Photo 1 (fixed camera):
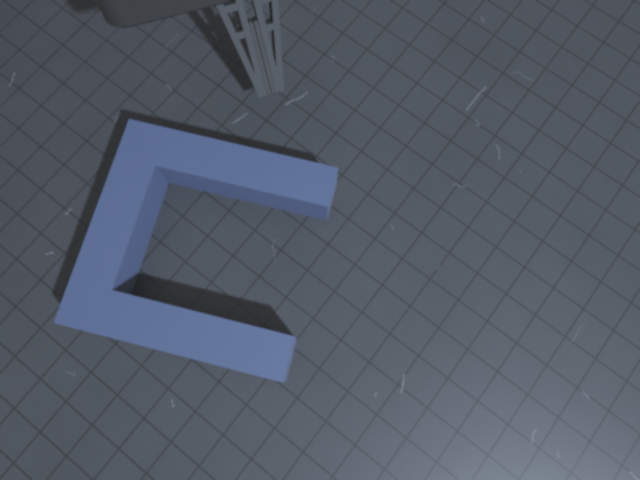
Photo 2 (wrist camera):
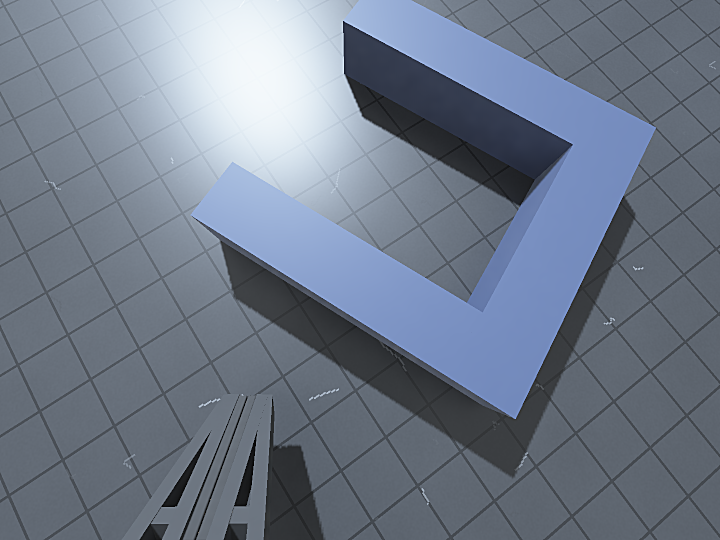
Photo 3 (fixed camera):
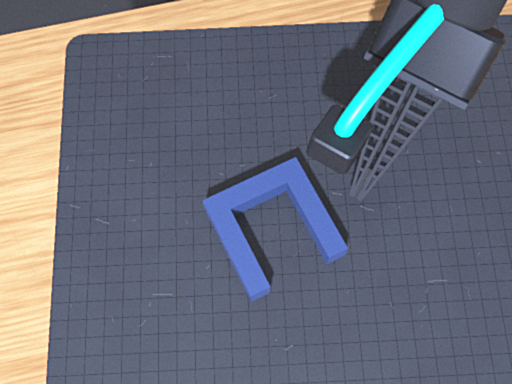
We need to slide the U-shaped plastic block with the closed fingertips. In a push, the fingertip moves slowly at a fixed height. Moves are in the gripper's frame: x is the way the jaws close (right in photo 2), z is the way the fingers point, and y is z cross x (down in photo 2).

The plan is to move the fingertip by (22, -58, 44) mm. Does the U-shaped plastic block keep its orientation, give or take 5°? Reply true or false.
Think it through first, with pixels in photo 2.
The push goes from (249, 404) to (343, 140).
In photo 2, it goes mostly up.
The center of mass is at (451, 200). Projected to the push's height, it's at (456, 194).
The push's line passes left of the center of mass.
Pushing up, left of the center of mass, turns it clockwise.
Answer: false

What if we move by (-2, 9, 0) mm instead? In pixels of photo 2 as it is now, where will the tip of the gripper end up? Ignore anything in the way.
(246, 430)

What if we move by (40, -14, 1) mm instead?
(418, 355)

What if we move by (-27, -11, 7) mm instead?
(139, 349)
